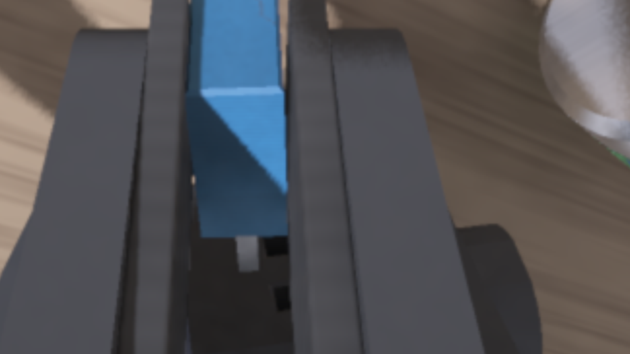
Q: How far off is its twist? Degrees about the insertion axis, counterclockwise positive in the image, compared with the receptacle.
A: -9
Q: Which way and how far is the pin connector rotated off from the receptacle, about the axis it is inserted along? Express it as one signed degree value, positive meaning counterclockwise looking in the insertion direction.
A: -9°
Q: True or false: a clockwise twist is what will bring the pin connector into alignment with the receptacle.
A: False
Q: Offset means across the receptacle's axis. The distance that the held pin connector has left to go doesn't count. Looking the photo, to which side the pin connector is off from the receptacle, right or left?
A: Left
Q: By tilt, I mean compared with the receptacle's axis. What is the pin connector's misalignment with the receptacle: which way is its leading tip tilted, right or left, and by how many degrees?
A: Right, 3 degrees
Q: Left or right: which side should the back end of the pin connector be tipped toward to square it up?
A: Right
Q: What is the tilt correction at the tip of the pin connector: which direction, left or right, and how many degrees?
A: Left, 3°
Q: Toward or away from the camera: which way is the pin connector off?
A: Toward the camera
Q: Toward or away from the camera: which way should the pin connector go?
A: Away from the camera
